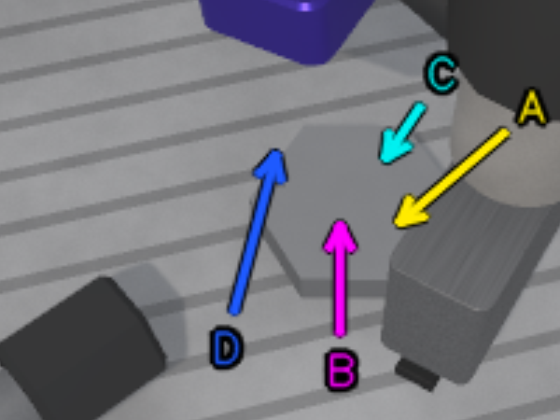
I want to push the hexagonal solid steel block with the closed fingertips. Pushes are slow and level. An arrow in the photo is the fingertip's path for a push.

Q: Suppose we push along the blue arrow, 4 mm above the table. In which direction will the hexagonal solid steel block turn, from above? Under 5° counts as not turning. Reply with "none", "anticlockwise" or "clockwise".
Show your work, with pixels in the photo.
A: The push goes from (234, 310) to (275, 155).
In the photo, it goes mostly up.
The center of mass is at (354, 209). Projected to the push's height, it's at (354, 214).
The push's line passes left of the center of mass.
Pushing up, left of the center of mass, turns it clockwise.
Answer: clockwise
